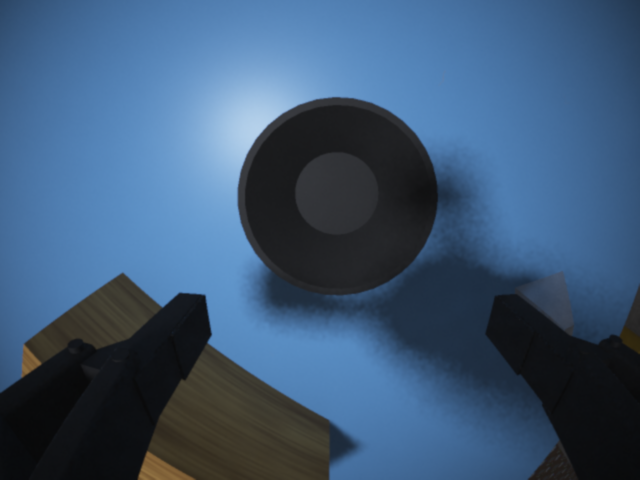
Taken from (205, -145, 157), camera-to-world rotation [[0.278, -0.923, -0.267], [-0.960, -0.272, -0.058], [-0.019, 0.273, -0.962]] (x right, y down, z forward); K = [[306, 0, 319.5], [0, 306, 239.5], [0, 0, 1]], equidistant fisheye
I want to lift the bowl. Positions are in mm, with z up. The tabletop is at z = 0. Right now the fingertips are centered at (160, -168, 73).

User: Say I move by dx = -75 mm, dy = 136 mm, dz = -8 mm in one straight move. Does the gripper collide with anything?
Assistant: Yes.
